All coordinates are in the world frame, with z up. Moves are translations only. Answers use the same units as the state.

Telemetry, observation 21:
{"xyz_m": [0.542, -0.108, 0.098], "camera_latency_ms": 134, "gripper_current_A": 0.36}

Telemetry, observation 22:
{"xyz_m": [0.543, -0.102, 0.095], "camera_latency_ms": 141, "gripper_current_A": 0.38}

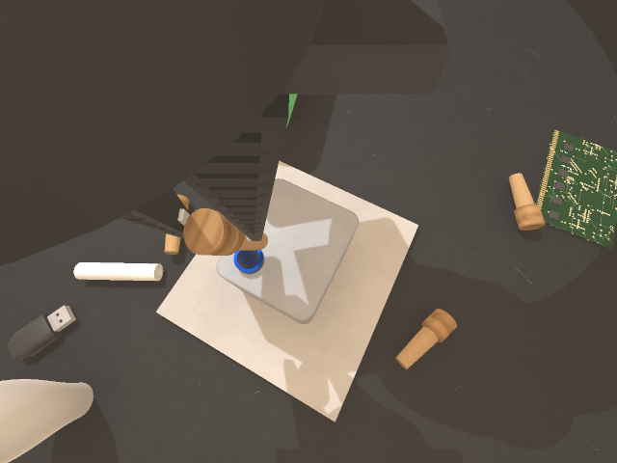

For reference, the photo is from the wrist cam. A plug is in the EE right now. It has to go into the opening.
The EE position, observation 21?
[0.542, -0.108, 0.098]
